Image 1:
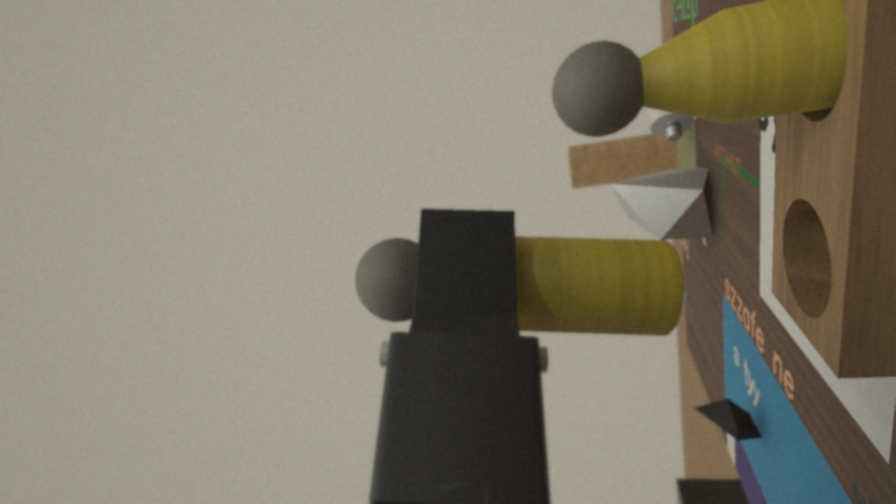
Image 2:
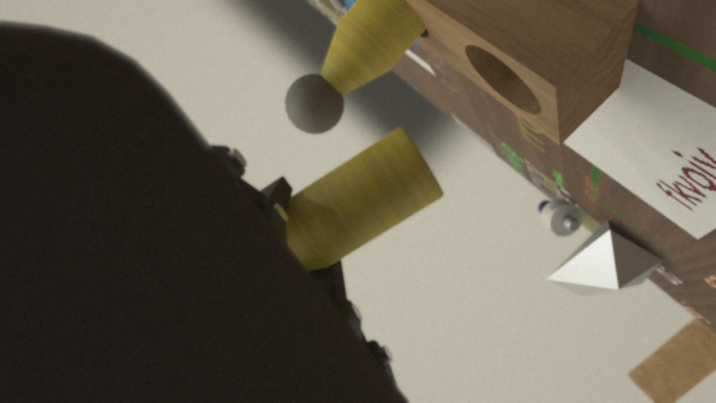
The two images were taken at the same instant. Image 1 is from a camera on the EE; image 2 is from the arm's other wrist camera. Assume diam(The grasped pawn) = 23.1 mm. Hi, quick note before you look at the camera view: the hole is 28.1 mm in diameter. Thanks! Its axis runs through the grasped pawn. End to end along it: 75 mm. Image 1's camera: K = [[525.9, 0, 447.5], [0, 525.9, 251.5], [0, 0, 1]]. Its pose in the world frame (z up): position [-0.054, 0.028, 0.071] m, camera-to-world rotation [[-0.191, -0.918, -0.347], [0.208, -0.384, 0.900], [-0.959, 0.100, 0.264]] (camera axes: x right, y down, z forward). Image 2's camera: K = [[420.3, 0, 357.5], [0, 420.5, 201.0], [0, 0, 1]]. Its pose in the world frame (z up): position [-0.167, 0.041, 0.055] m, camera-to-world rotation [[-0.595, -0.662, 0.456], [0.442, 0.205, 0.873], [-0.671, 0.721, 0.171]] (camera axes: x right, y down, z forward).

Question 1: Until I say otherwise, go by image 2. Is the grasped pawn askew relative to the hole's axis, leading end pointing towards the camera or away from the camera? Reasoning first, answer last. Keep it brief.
If it were straight, the grasped pawn would be seen about 90° from end-on
It's seen about 86° from end-on
Its back end leans 90 - 86 = 4° towards the camera, so its leading end points away from the camera
Final answer: Away
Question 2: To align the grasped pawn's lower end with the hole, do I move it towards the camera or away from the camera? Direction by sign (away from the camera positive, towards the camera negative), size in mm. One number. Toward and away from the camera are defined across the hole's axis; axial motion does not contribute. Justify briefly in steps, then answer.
Image 2: leading end at (422, 161), hole at (501, 80)
Image 1: leading end at (665, 287), hole at (804, 258)
Let g be the gap along the axis, d the offset away from image 2's camera, and s the offset to the right in image 2
s ≈ -0.6 mm
In image 2 it looks 29.1 mm out along the axis: 0.97 g + 0.24 d = 29.1
In image 1 it looks 4.2 mm across the axis (down is positive): -0.77 d + 0.64 s = 4.2
Solving: g = 31.5 mm, d = -6.0 mm
Final answer: 6.0
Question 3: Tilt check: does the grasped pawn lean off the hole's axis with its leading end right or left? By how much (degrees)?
Right, 15°
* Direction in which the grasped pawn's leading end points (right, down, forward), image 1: [1.00, 0.03, -0.04]
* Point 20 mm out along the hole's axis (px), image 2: (451, 133)
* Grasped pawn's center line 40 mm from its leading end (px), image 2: (305, 234)
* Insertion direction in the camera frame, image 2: [0.67, -0.72, -0.17]
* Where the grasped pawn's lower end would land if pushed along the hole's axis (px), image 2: (504, 74)
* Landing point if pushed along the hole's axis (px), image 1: (814, 276)
